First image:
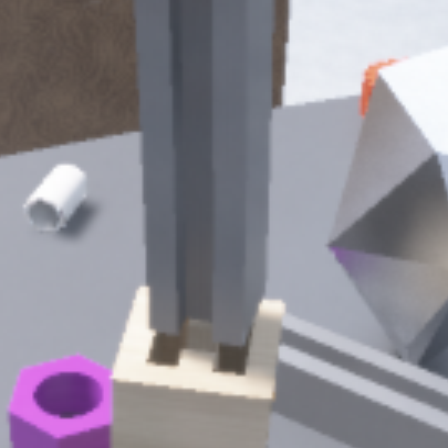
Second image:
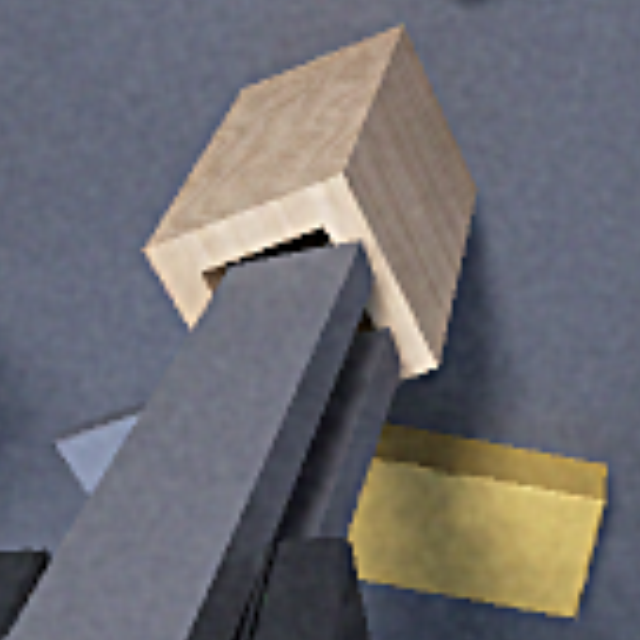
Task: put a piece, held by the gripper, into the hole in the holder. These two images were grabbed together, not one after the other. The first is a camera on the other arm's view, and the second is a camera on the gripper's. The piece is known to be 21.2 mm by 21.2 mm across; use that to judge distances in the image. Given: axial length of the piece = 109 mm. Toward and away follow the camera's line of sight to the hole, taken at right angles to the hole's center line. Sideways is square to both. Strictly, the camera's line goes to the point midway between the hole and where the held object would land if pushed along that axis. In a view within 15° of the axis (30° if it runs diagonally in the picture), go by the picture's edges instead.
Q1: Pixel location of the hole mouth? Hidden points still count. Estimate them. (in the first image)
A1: [201, 338]
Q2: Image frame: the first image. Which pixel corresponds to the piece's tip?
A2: [208, 310]
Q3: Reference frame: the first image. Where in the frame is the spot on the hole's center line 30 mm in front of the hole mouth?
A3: [208, 226]
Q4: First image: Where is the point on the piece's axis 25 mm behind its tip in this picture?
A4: [208, 215]
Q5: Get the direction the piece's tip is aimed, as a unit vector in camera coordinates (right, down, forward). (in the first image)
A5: [0.06, 0.79, 0.60]
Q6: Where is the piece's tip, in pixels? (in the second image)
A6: [317, 316]
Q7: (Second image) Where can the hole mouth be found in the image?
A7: [294, 309]
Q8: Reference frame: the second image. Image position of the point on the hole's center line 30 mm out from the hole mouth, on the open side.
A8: [257, 400]
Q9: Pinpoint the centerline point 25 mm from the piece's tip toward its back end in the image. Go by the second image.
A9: [286, 385]
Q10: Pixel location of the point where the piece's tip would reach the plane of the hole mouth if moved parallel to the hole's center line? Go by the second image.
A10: [322, 303]
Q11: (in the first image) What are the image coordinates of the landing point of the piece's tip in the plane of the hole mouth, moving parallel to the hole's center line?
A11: [207, 326]
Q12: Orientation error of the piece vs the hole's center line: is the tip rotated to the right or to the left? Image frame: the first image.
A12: right
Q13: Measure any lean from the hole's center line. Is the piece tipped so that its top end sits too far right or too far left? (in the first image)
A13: left
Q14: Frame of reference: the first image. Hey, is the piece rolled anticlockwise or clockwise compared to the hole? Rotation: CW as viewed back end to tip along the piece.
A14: clockwise
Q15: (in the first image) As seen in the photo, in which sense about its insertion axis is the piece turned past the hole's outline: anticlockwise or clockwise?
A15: clockwise
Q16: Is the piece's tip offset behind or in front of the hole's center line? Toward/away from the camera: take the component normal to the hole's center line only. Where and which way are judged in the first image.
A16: behind
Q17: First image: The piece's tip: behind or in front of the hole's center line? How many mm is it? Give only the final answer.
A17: behind, 4.6 mm
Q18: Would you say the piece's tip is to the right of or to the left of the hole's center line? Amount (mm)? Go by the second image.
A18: right, 3.7 mm
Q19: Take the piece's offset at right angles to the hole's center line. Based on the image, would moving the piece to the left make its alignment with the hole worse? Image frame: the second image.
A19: No
